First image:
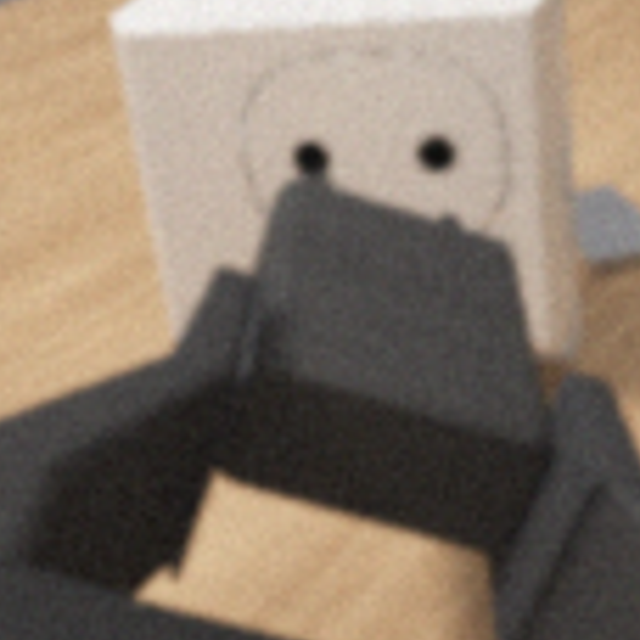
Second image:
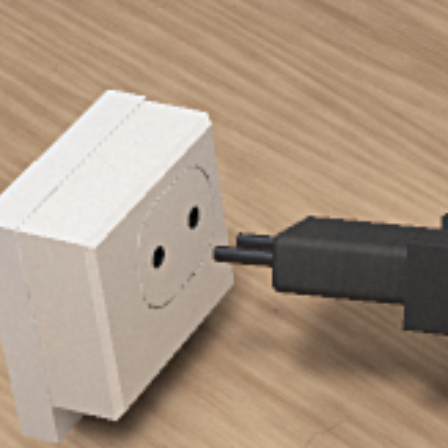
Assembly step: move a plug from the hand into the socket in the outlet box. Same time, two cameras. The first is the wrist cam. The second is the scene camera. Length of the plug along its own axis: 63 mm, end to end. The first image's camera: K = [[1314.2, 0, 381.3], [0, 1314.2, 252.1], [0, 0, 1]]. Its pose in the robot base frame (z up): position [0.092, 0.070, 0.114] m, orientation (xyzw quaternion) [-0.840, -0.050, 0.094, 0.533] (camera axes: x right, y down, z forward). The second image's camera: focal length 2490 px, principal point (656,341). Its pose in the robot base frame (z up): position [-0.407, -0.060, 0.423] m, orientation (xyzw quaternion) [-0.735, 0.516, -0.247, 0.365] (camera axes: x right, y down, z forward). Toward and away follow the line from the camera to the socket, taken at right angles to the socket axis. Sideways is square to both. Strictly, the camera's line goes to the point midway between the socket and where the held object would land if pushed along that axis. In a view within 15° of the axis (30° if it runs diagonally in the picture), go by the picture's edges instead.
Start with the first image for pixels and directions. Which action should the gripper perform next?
Swing the plug's rear end 9° left and 5° to the far side, pivoting on its leading end. Turn it 25° counterclockwise, as seen from its rear end. Move the plug 4 mm left. Then push it straight in.
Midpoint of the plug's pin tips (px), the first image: (383,205)
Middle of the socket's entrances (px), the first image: (373,156)
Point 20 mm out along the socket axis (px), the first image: (345,210)
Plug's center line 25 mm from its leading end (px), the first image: (384,286)
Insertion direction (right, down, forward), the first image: [0.18, -0.43, 0.89]
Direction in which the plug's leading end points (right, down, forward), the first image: [0.00, -0.43, 0.90]
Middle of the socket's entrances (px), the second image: (176,237)
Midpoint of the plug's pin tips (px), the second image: (226,246)
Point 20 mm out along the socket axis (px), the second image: (244,251)
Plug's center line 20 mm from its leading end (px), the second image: (299,254)
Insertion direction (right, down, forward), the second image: [-0.94, -0.20, 0.28]
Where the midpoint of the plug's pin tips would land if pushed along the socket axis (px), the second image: (184,237)
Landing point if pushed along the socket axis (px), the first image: (399,172)
